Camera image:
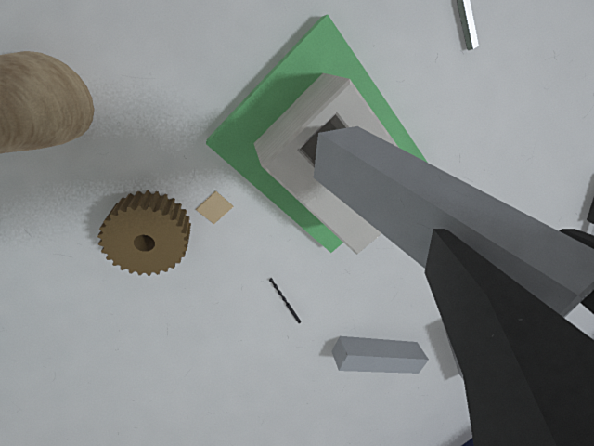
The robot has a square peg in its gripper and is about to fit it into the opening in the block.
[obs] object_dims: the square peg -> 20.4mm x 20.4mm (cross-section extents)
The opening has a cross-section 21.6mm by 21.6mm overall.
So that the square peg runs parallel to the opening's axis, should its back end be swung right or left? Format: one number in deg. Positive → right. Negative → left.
-20

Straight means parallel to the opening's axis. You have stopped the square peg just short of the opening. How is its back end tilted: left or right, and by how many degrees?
Right, 20°

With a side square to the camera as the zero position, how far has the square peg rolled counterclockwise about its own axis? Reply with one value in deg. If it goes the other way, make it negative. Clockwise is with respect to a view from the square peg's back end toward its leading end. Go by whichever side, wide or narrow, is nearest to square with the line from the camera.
34

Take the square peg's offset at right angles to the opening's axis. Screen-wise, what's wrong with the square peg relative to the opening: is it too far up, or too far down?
It's too far up on the screen.

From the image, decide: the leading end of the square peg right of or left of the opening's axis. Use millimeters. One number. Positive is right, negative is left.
-2

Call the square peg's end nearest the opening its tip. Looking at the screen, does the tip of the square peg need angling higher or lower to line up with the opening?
Lower

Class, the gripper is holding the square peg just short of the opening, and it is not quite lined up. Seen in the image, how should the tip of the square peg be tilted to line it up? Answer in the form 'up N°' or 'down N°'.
down 9°
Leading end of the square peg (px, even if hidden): (334, 151)
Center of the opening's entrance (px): (332, 149)
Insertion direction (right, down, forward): [-0.20, -0.47, 0.86]
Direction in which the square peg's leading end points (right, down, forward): [-0.52, -0.54, 0.66]
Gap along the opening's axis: 7 mm
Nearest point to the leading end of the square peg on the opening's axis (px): (337, 153)
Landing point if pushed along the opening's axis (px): (329, 147)
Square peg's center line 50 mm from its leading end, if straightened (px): (388, 200)
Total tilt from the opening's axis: 22°
